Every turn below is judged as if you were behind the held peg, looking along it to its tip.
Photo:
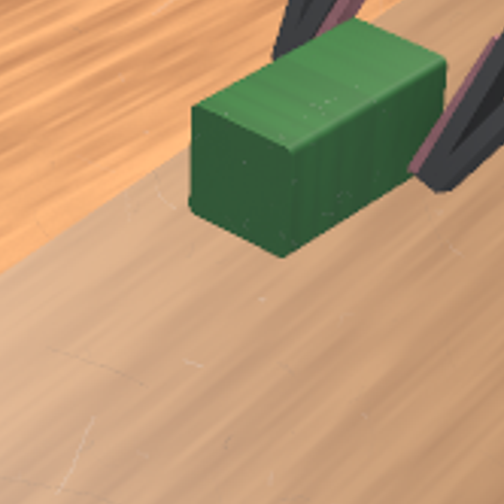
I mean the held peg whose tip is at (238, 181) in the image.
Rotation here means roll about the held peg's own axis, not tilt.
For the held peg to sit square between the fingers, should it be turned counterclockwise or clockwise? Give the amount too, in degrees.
counterclockwise, 17°
